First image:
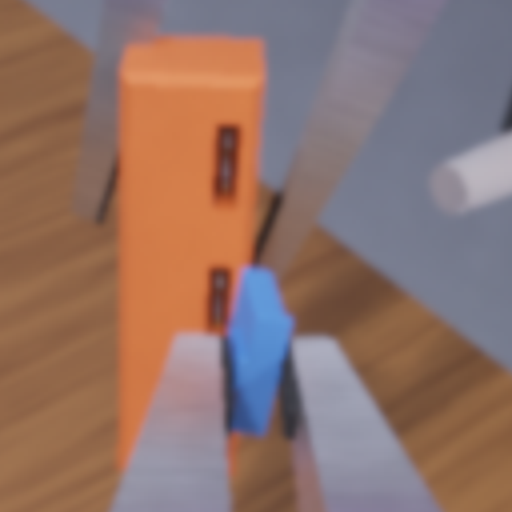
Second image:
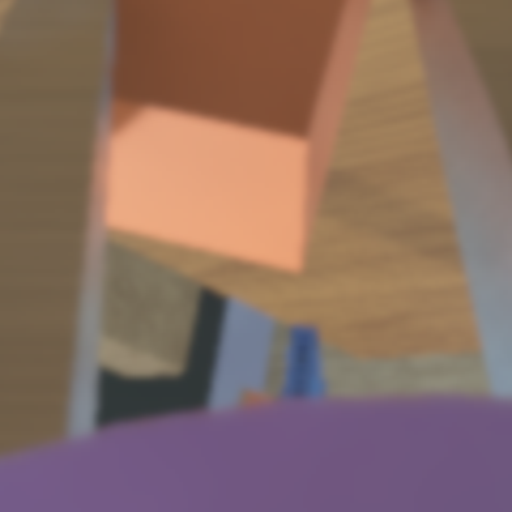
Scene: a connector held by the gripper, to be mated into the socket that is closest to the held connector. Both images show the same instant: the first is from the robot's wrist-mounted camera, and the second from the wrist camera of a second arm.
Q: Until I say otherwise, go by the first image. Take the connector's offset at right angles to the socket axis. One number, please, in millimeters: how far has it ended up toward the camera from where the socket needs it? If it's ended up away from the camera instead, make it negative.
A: -2.2 mm
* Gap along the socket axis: 56.9 mm
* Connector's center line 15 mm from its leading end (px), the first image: x=257, y=365

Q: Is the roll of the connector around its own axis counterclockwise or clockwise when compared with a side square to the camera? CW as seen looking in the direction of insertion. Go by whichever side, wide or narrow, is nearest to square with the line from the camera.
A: Clockwise

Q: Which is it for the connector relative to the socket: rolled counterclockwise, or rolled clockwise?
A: Clockwise

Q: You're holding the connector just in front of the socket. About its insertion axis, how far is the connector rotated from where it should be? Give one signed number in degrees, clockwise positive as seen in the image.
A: +8°
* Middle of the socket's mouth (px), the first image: x=226, y=167

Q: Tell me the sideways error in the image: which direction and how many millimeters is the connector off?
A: Right, 3.2 mm

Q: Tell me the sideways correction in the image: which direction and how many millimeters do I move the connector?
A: Left, 3.2 mm
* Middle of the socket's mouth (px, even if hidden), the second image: x=284, y=153
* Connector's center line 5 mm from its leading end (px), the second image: x=302, y=388
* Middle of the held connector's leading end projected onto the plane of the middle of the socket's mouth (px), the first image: x=242, y=177
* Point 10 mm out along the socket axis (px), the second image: x=282, y=200
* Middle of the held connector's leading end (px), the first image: x=245, y=318
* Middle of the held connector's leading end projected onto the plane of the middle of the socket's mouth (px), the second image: x=312, y=147

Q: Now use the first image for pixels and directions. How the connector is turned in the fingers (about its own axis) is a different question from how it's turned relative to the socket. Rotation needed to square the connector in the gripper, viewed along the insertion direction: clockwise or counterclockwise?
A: Counterclockwise

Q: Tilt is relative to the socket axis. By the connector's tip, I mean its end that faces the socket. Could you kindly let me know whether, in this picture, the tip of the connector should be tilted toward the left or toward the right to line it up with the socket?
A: The tip should be tilted toward the right.
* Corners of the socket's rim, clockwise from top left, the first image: x=215, y=123, x=242, y=124, x=237, y=209, x=211, y=208
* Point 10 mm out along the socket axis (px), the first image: x=226, y=187
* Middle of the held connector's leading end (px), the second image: x=300, y=370
